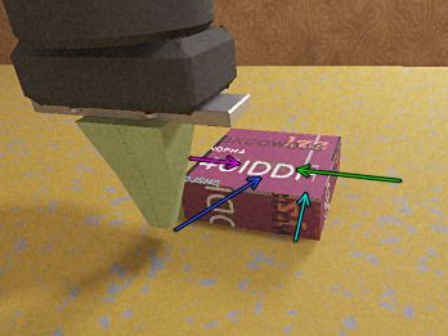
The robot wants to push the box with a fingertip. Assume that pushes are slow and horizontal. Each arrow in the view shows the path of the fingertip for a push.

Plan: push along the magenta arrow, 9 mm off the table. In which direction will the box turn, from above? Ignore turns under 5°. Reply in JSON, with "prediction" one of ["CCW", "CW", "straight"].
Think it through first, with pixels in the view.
The push goes from [190, 158] to [238, 163].
In the view, it goes mostly right.
The center of mass is at [268, 174]. Projected to the push's height, it's at [268, 179].
The push's line passes above the center of mass.
Pushing right, above the center of mass, turns it clockwise.
Answer: {"prediction": "CW"}
